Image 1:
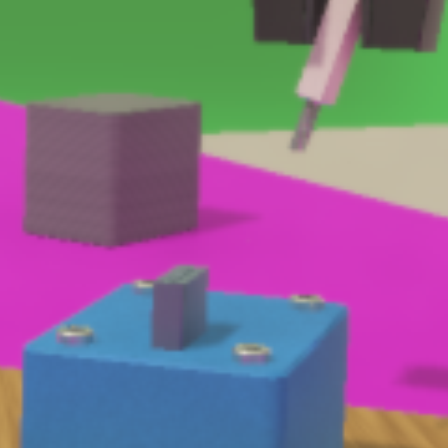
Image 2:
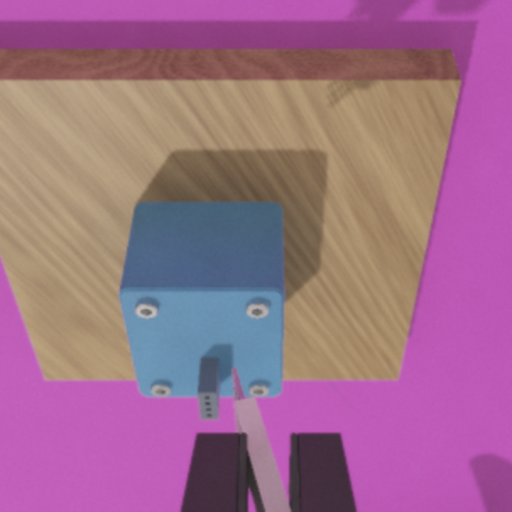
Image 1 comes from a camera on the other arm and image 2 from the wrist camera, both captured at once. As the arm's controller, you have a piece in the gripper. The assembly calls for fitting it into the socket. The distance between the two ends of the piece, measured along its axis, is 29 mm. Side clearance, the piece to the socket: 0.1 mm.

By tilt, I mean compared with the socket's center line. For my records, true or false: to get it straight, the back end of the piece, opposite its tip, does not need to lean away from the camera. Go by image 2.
False
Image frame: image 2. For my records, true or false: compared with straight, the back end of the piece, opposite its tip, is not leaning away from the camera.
True
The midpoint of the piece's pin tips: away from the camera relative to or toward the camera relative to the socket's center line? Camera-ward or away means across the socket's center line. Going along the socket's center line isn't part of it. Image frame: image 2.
toward
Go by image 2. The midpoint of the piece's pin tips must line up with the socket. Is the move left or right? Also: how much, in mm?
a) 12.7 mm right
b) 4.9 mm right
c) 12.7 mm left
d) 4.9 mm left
d
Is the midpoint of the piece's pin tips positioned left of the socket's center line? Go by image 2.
no
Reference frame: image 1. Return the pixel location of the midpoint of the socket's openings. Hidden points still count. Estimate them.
(181, 274)
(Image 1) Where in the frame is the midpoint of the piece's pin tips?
(296, 150)
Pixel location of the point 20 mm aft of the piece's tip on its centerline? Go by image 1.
(345, 15)
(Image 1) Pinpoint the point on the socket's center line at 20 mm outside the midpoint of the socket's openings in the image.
(187, 115)
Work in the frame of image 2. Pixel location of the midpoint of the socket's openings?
(208, 407)
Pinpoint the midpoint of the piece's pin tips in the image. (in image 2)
(234, 383)
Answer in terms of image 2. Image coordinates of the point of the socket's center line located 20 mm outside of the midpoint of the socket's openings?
(202, 503)
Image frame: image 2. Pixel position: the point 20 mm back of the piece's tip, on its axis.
(265, 486)
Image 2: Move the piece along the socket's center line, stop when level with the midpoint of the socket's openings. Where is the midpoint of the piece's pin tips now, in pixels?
(236, 323)
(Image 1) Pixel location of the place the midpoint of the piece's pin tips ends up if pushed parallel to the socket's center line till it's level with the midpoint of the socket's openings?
(292, 237)
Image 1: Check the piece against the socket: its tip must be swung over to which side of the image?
Right
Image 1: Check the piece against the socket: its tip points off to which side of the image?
Left
